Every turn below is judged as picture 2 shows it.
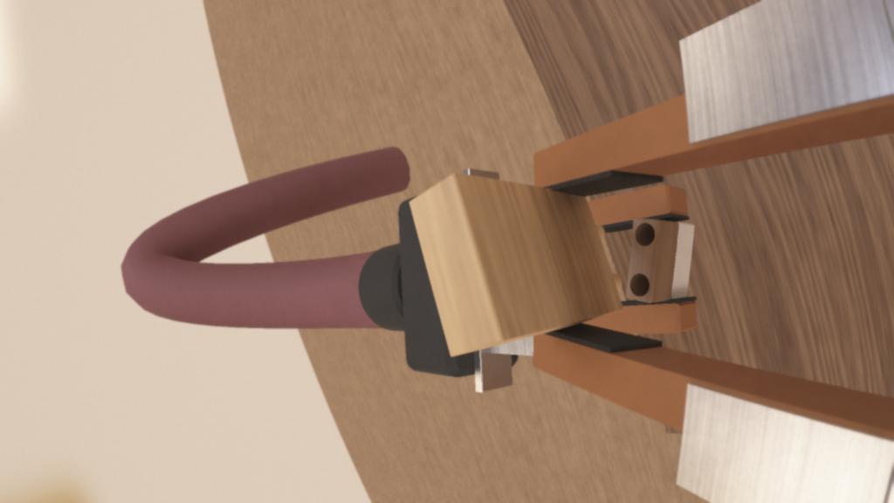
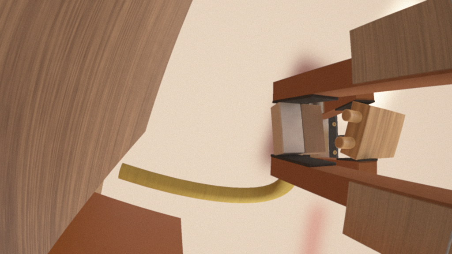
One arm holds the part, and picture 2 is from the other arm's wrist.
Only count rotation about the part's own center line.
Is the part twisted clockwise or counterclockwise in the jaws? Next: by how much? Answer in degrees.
clockwise, 20°

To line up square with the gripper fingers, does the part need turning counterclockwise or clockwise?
counterclockwise

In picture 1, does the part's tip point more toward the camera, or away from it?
away
